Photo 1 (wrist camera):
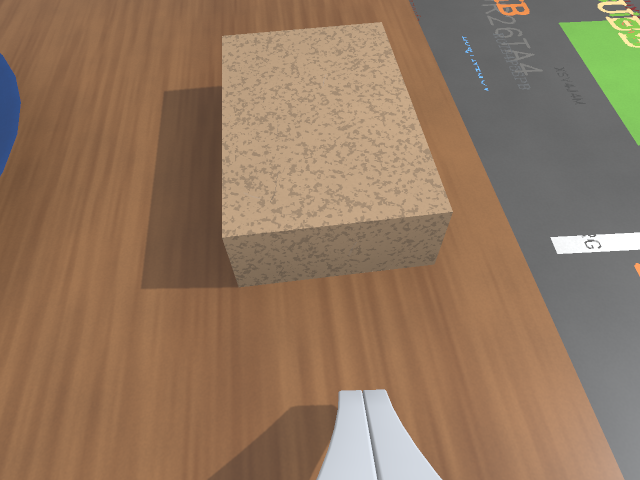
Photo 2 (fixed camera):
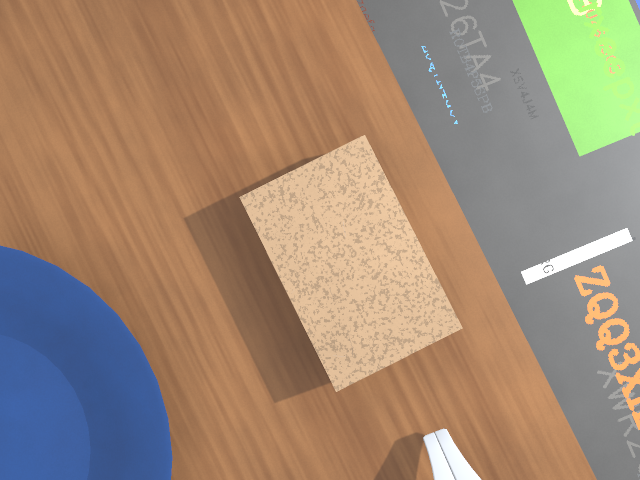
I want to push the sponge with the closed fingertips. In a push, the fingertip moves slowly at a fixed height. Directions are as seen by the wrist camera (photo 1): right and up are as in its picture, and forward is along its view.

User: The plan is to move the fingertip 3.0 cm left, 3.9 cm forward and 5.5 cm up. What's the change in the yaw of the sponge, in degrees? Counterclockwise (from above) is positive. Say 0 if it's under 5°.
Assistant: -13

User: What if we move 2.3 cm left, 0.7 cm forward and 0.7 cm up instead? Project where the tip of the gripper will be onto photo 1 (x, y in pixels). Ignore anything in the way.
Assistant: (282, 364)
